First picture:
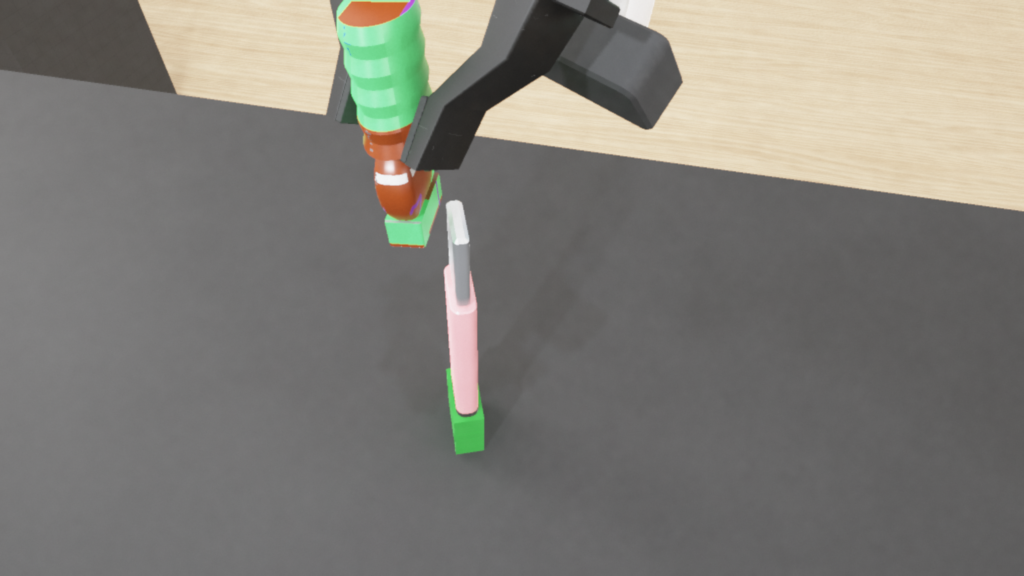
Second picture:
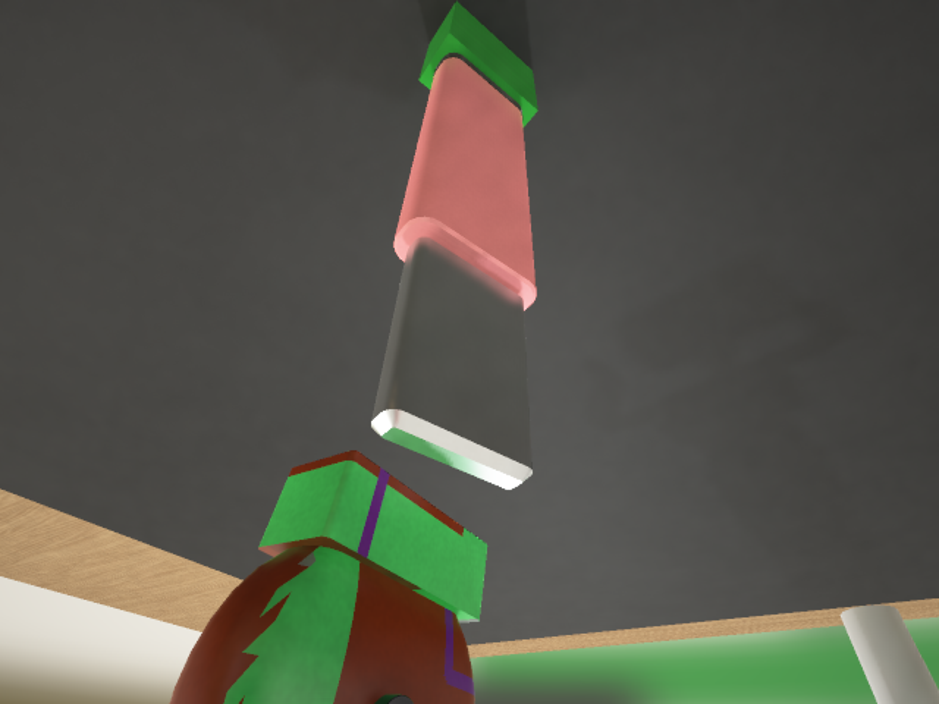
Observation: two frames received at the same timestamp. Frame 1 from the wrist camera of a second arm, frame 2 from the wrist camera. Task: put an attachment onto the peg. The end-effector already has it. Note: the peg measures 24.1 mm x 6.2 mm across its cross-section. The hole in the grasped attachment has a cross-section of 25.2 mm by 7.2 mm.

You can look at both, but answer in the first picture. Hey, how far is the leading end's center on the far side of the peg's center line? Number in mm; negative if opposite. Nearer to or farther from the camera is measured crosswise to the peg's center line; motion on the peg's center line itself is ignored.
-1
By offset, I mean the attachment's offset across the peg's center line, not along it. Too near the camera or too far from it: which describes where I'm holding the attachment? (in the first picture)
Too near the camera.
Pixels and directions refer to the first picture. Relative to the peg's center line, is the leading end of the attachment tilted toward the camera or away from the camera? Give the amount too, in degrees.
toward, 4°
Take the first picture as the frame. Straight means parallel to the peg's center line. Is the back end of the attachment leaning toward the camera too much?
No
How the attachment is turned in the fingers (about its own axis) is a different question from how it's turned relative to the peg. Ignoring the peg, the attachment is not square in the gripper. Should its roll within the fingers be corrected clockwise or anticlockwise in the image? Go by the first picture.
Clockwise
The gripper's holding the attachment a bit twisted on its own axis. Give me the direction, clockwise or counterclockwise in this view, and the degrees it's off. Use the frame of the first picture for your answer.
Counterclockwise, 31°
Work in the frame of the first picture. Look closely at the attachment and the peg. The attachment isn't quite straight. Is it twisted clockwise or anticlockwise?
clockwise
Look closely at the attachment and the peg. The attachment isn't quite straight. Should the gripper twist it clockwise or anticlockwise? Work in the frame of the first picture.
anticlockwise
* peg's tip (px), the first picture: (457, 218)
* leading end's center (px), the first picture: (417, 220)
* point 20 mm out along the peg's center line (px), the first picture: (455, 176)
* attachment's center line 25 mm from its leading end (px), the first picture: (406, 163)
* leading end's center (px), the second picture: (397, 508)
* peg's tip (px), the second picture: (455, 460)
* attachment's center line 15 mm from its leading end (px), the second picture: (369, 620)
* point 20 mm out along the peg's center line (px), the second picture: (444, 631)
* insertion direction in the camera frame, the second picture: [0.04, -0.74, 0.67]
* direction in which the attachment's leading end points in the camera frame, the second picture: [0.13, -0.73, 0.67]
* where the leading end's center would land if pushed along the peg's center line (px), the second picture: (398, 499)
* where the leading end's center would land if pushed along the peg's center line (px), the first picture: (417, 223)
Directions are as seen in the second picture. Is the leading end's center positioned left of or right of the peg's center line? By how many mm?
left, 7 mm
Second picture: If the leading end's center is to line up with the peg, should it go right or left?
right
